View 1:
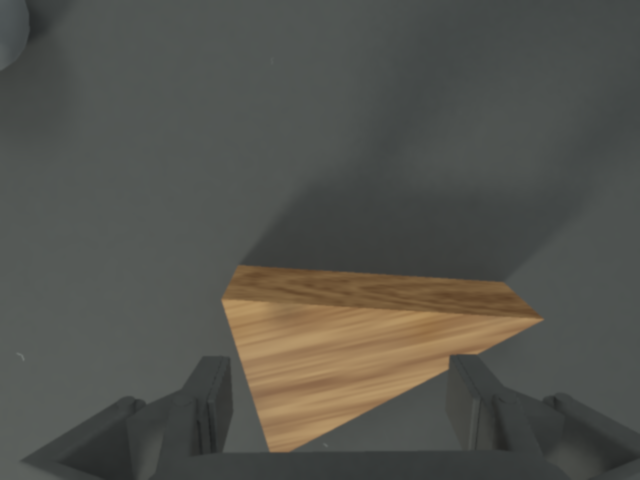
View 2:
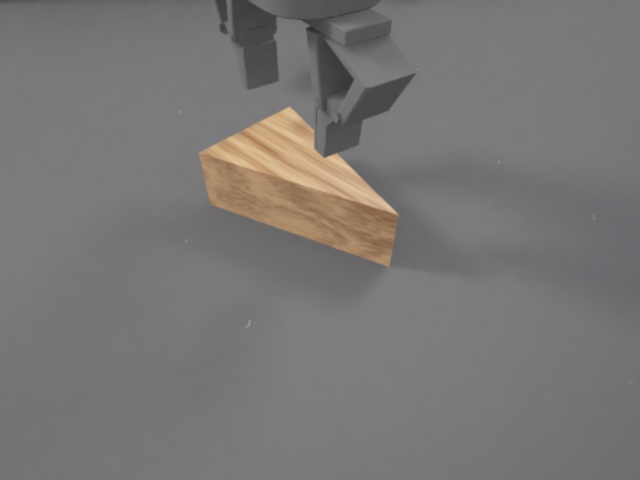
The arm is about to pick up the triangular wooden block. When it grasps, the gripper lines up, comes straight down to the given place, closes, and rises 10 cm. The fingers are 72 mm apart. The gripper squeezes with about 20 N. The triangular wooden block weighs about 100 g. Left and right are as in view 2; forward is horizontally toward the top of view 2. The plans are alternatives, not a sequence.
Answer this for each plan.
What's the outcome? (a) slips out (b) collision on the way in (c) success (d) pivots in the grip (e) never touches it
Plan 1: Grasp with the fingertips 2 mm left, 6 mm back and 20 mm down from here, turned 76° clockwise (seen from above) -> e
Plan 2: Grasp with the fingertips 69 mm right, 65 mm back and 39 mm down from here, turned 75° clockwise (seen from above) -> e
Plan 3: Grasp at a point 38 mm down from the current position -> b
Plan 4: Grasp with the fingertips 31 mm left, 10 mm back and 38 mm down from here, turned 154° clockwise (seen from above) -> b
